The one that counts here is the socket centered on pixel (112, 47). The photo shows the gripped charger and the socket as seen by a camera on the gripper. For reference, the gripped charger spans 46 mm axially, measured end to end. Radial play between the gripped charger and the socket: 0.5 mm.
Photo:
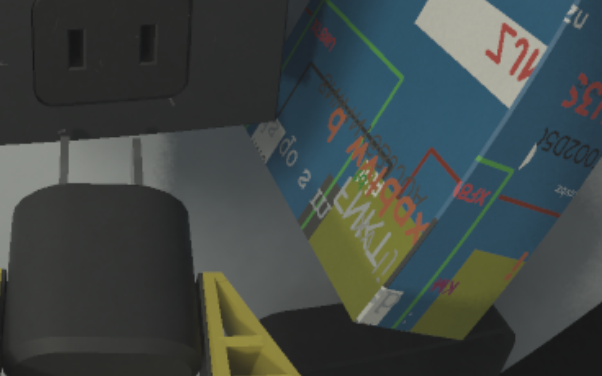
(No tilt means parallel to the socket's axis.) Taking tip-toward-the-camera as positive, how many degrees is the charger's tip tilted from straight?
13 degrees

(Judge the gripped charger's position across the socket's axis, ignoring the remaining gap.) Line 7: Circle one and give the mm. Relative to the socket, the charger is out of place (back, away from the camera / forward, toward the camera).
Back, away from the camera, 16.8 mm

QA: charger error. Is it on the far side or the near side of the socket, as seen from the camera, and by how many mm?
Far side, 16.8 mm

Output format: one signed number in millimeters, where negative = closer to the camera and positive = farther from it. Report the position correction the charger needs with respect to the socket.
-16.8

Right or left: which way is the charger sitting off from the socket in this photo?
left

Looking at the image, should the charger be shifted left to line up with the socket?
No

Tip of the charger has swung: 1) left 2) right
2
